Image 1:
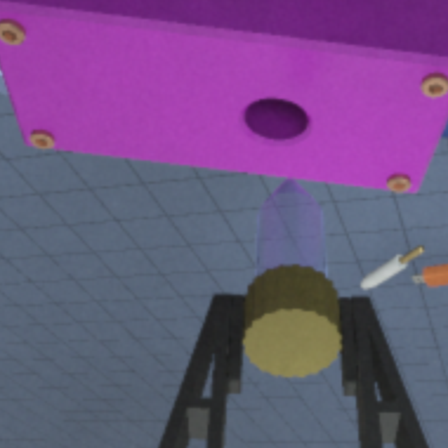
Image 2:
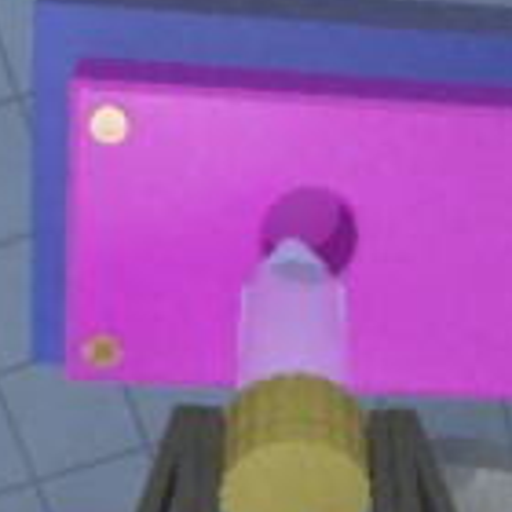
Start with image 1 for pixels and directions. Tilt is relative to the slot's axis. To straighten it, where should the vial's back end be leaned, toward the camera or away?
It should be leaned away from the camera.
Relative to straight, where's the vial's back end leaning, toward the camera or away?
It's leaning toward the camera.
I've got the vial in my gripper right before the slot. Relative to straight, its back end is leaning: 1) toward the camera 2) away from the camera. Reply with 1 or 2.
1
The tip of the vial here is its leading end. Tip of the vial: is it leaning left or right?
Left.
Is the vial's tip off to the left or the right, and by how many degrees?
The left, 4°
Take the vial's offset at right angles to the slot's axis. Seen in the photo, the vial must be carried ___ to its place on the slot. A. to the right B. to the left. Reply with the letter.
B
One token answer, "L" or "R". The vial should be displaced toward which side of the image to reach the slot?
L
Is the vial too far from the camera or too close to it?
Too far from the camera, by 2 mm.
